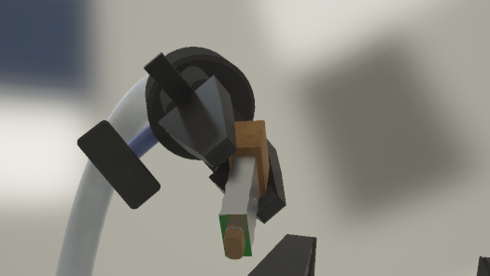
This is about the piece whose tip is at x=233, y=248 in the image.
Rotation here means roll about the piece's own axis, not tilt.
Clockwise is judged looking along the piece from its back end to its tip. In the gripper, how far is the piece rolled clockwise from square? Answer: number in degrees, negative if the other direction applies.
-32
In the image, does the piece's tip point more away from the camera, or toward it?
Toward
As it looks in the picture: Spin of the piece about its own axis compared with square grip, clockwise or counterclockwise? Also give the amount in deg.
Clockwise, 32 degrees
